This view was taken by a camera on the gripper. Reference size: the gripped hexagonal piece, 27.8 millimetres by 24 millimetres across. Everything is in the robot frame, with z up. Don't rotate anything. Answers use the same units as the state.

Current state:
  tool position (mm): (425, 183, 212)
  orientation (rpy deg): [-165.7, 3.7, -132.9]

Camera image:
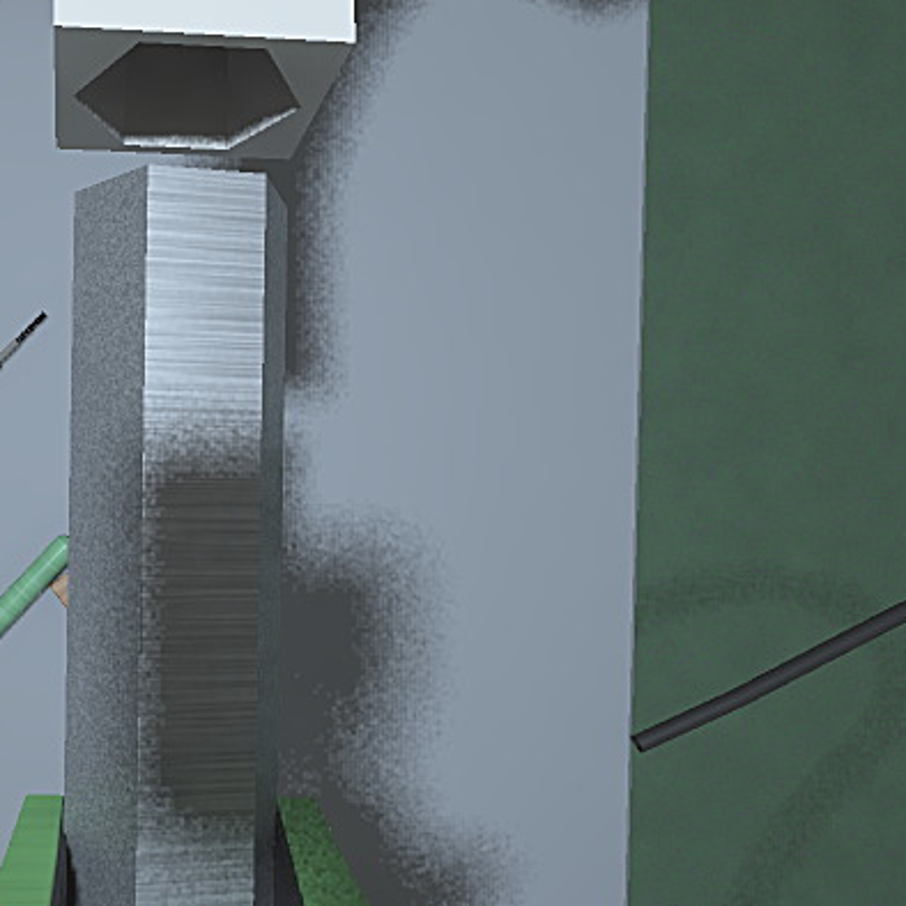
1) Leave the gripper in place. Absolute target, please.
(425, 183, 212)
